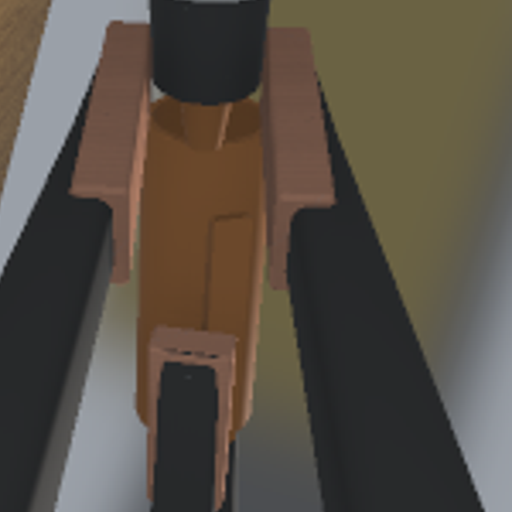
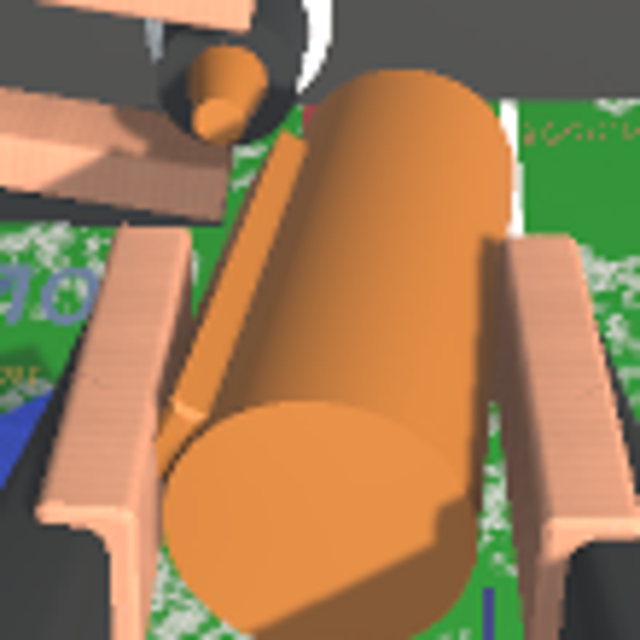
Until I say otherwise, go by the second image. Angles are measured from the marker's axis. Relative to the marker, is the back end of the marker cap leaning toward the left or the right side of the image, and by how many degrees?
Toward the left side, 6.6 degrees

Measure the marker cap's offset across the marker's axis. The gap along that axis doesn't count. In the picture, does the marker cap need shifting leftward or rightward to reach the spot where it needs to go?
It needs shifting leftward.

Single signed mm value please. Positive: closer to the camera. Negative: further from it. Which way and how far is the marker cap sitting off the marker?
-0.8
